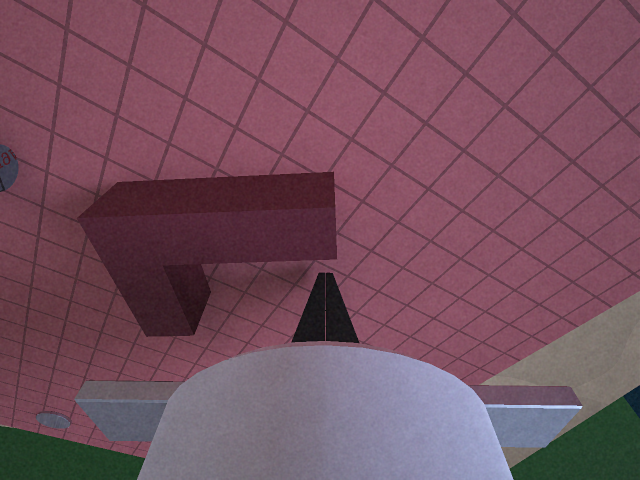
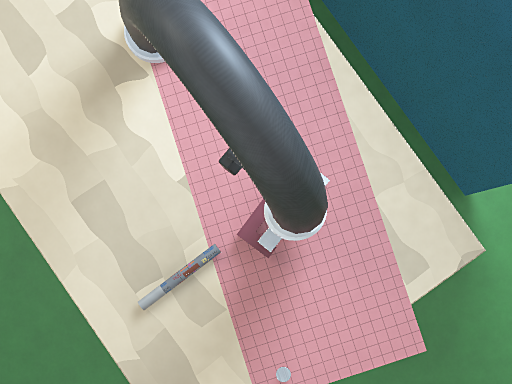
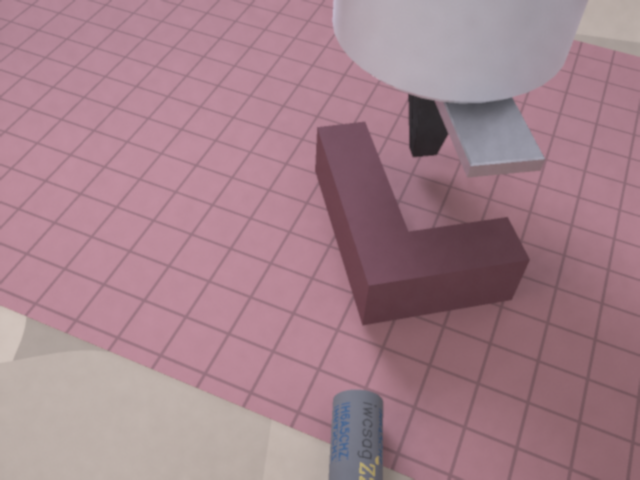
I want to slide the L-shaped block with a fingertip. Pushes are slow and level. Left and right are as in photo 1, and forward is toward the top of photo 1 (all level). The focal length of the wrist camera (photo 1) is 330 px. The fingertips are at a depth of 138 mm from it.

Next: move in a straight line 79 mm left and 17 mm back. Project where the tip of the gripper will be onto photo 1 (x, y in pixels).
(150, 306)

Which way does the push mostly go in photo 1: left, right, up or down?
left

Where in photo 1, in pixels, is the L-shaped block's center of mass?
(202, 241)

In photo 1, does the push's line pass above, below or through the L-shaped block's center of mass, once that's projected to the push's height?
Below it

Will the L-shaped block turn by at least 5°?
Yes

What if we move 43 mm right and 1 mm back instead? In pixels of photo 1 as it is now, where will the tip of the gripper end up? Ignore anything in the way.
(428, 283)

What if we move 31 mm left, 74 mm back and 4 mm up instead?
(266, 385)
